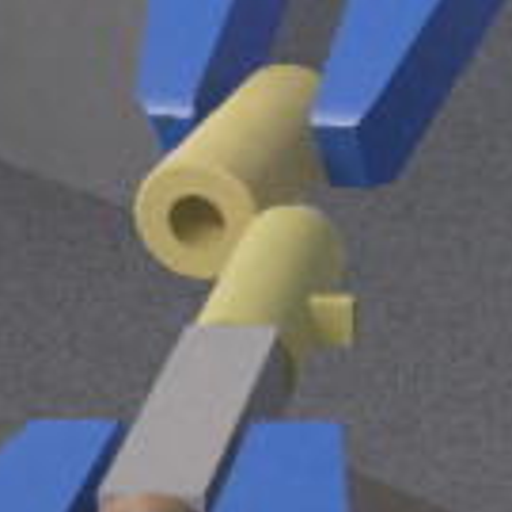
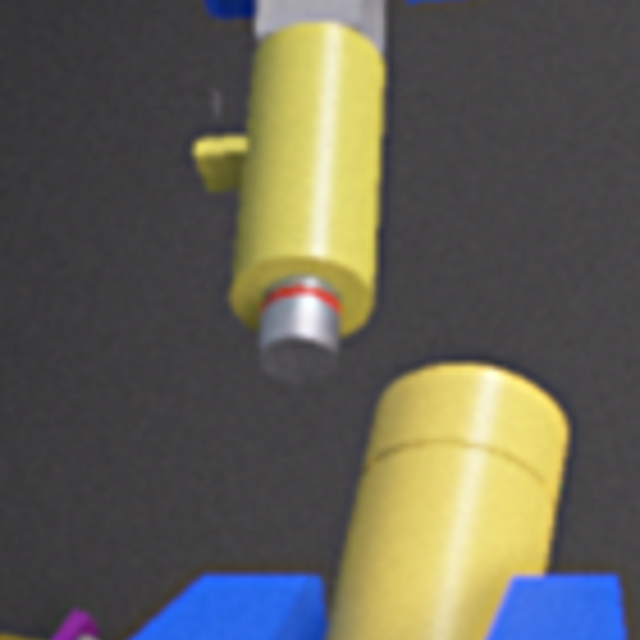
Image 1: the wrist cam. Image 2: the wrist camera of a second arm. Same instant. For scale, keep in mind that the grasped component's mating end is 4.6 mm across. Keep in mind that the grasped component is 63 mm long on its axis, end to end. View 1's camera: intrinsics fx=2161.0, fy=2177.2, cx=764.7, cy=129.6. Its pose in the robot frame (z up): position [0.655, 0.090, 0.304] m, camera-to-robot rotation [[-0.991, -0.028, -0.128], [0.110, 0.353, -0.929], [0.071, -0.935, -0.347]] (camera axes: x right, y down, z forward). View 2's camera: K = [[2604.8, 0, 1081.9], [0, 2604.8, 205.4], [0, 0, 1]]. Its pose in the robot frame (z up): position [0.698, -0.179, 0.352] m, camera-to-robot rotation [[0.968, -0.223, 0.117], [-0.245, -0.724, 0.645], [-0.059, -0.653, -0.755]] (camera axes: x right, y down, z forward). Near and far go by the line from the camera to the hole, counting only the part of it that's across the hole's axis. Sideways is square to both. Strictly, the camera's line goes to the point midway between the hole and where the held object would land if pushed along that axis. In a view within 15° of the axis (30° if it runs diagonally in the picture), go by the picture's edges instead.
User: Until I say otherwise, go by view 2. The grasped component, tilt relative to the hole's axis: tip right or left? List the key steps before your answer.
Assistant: Tip at [297, 360]
20 mm back along its center line: [315, 119]
If it were straight, that would be at [360, 118]
The difference has a component of 44.6 px left
At about 16.14 px/mm, that's 44.6 / 16.14 = 2.8 mm
Its back end leans asin(2.8 / 20) = 8° that way, so its tip points right
So: right
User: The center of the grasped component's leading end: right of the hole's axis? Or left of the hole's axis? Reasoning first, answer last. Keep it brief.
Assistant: Tip at [297, 360], hole at [473, 420]
Gap along the axis ≈ 3.3 mm
Pushed straight in, it lands at [286, 403]
Its miss has a component of 186.1 px left
Scale that way ≈ 17.57 px/mm
Offset = 186.1 / 17.57 = 10.6 mm
So: left
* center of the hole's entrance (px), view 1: [196, 222]
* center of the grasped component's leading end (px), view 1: [304, 229]
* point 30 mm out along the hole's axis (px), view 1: [36, 393]
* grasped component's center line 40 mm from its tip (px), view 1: [185, 482]
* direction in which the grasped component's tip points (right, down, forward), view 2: [0.14, 0.73, -0.66]
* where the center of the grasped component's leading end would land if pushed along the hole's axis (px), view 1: [317, 213]
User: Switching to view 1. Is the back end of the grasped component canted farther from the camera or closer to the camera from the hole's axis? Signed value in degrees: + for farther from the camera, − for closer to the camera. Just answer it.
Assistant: -6
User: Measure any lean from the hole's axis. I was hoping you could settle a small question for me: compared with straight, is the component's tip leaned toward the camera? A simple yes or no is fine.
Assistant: No
